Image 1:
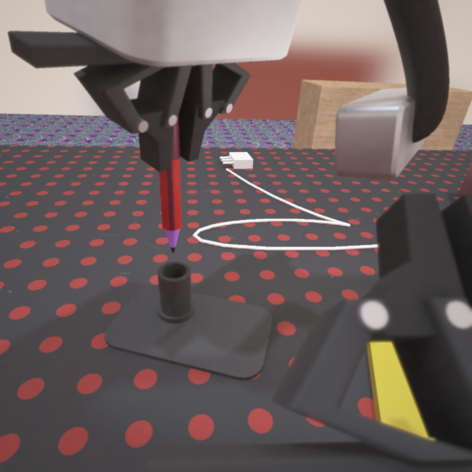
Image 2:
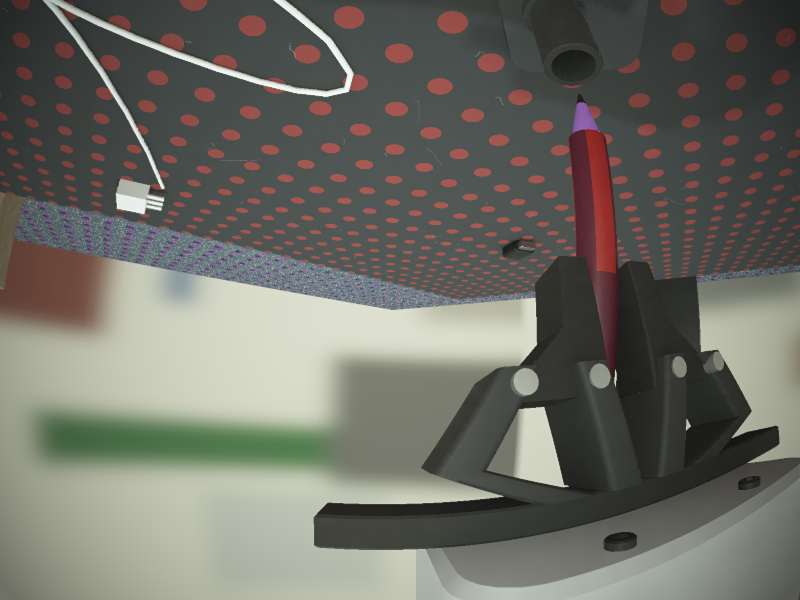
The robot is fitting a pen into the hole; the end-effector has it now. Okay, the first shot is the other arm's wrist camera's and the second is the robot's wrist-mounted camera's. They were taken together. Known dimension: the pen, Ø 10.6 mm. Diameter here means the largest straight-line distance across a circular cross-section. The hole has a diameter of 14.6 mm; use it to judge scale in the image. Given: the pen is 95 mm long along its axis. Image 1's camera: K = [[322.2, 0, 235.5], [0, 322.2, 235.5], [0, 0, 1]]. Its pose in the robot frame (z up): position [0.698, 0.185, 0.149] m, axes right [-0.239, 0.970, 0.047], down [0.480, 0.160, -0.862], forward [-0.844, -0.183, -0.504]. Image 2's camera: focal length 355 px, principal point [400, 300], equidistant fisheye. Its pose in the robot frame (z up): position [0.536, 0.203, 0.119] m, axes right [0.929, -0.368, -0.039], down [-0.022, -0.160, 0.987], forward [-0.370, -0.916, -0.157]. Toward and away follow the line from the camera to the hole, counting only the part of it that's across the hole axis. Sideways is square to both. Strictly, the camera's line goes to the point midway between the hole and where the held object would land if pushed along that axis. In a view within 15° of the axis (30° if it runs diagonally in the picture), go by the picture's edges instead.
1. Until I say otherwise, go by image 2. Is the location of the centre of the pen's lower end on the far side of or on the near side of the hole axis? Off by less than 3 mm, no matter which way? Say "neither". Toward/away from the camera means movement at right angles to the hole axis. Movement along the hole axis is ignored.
neither
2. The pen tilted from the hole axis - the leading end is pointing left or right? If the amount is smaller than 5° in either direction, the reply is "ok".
ok
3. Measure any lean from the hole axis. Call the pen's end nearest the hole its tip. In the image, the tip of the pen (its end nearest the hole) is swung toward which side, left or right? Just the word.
right
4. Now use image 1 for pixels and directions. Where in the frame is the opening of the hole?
[174, 270]
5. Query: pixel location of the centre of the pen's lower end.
[173, 252]
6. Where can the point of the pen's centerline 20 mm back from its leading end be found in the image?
[171, 220]
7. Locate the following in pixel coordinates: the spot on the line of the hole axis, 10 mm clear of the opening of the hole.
[173, 256]
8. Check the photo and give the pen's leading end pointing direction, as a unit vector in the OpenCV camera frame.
[-0.05, 0.89, 0.44]
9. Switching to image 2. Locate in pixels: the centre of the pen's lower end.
[579, 95]
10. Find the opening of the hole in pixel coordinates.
[573, 66]
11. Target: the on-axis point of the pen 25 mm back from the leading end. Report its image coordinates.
[590, 167]
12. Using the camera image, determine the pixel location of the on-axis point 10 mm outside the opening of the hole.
[580, 89]
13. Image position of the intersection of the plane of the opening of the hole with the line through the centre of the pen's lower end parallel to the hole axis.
[571, 67]
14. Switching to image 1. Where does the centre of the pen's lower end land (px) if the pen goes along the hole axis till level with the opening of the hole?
[174, 269]
